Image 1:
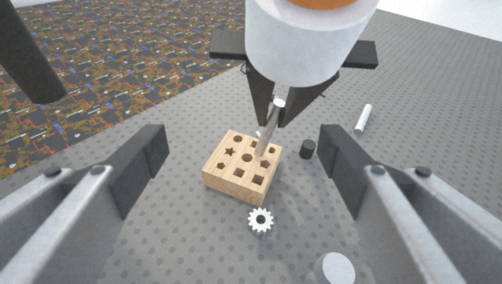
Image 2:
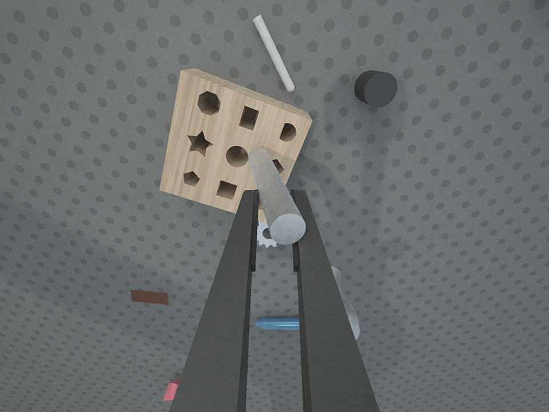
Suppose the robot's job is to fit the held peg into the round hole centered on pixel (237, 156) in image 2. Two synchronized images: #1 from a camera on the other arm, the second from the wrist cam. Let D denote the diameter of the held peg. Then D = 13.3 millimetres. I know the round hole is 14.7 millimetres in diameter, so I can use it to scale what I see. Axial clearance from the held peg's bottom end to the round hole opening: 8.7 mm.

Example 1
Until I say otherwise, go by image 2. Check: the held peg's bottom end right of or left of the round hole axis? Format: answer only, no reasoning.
right
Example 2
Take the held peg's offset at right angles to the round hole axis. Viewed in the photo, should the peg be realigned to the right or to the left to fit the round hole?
Left
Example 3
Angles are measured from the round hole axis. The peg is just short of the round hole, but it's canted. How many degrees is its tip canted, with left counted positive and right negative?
+10°
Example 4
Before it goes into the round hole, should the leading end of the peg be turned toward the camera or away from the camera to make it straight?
toward
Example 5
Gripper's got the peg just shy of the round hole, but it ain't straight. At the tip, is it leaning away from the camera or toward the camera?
Away
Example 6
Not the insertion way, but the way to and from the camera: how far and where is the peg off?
6.4 mm too close to the camera
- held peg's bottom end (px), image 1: (258, 152)
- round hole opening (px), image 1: (247, 157)
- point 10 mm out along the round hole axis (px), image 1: (247, 152)
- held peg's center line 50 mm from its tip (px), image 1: (270, 125)
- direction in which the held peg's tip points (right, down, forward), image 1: [-0.23, 0.66, 0.72]
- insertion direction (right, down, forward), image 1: [-0.06, 0.68, 0.73]
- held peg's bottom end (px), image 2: (258, 157)
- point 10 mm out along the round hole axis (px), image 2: (235, 161)
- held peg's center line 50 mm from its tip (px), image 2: (272, 191)
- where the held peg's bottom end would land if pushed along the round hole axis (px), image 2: (259, 153)
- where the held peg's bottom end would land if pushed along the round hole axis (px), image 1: (258, 157)
